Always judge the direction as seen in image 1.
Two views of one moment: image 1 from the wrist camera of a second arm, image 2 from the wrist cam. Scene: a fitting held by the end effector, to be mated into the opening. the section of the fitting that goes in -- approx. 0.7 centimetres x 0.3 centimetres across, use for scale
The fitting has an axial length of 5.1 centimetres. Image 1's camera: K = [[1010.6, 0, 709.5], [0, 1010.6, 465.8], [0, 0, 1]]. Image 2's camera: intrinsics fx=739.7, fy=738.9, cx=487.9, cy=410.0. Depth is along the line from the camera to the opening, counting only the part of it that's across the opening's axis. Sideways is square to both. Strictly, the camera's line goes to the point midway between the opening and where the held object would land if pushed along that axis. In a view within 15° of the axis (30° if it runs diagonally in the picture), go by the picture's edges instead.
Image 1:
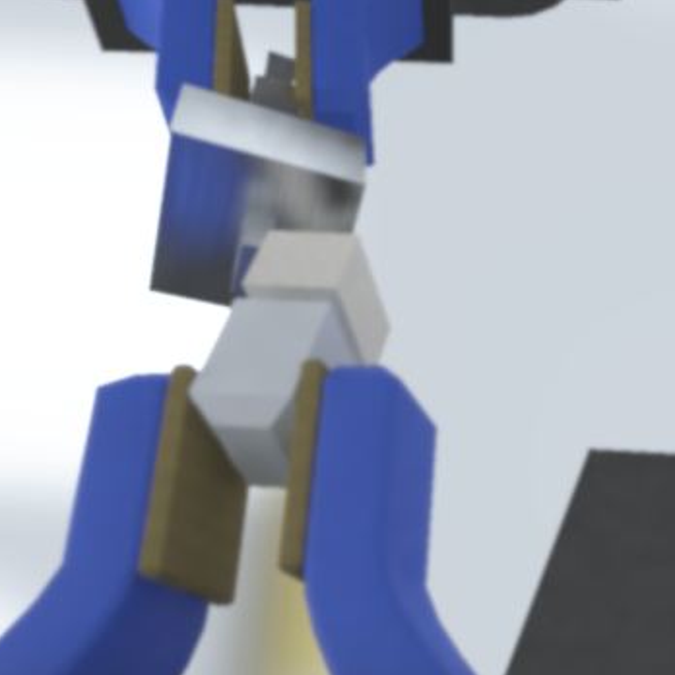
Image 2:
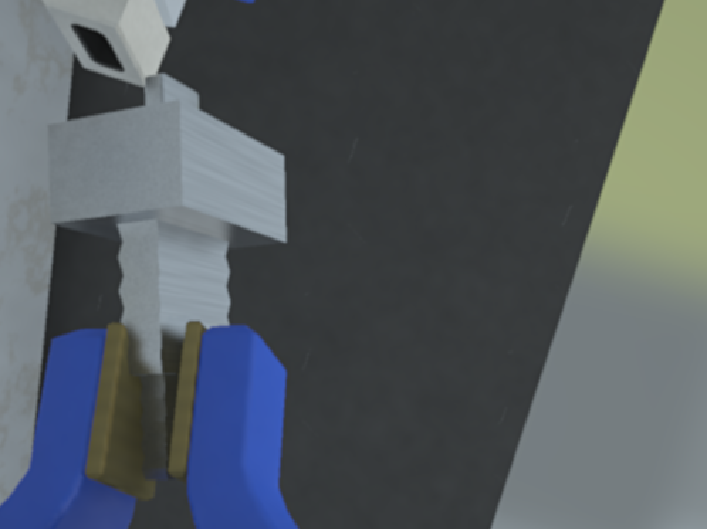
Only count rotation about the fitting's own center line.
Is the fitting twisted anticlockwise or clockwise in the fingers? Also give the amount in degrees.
Clockwise, 18°
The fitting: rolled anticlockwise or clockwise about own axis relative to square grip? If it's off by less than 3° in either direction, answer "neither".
Clockwise
